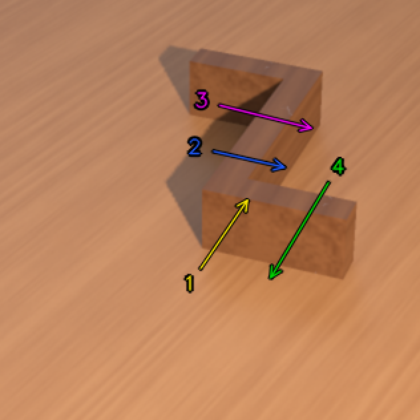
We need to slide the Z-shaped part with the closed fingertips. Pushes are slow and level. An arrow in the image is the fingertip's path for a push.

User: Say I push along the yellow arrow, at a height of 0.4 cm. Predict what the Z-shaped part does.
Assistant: It slides along with almost no turn.

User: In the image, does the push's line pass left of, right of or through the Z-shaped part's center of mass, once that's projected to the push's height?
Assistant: Through it

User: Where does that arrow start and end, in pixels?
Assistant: From (200, 268) to (247, 200)
